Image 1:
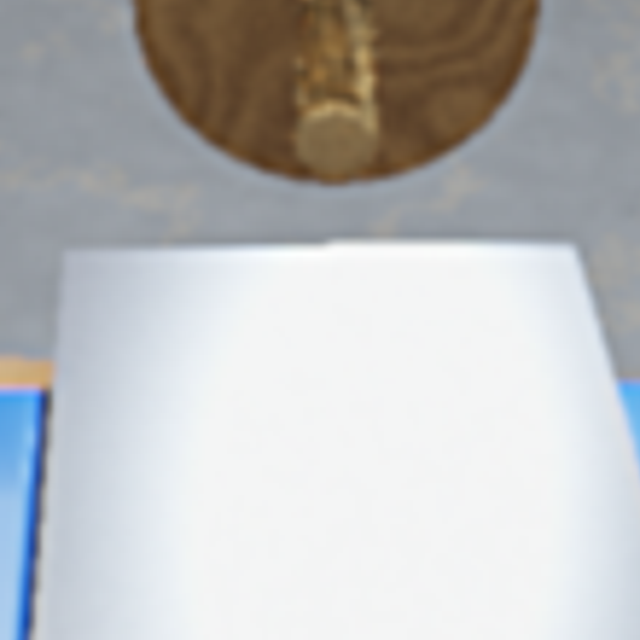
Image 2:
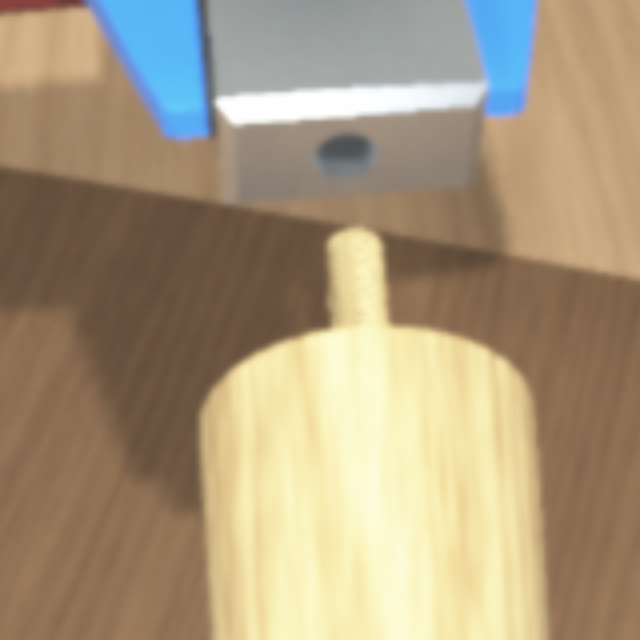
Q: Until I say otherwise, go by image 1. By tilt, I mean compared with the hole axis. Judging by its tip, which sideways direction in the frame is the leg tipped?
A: Left
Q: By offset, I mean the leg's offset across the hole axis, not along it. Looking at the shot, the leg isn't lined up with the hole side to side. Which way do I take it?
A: Left
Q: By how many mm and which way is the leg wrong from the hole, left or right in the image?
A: 2.1 mm right
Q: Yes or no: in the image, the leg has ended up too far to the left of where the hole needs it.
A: No
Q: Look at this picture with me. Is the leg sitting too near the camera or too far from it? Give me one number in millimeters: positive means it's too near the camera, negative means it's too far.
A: +4.9 mm
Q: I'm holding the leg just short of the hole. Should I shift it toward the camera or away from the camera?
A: I should shift it away from the camera.
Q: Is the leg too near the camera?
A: Yes
